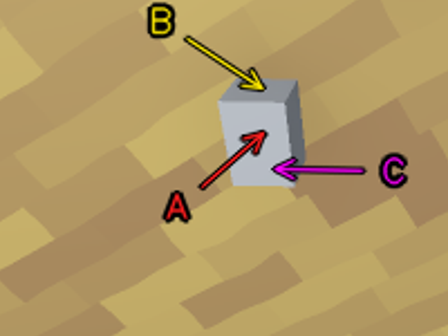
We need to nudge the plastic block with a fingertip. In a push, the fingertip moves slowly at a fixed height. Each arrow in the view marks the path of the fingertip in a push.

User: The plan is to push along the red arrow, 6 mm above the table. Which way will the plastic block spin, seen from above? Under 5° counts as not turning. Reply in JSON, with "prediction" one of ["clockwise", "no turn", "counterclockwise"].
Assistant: {"prediction": "counterclockwise"}
